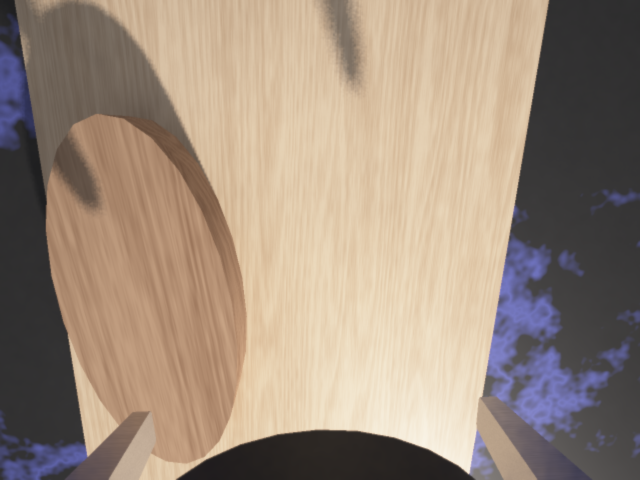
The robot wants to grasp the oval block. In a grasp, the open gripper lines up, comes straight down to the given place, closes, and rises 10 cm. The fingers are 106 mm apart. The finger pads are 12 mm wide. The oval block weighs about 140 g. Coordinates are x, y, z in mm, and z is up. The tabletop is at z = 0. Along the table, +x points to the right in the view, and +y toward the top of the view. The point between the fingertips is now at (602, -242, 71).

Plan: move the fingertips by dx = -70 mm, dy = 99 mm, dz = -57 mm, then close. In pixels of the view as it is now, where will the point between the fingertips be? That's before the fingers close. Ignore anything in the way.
(134, 109)

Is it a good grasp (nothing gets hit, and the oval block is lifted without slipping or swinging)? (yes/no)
no
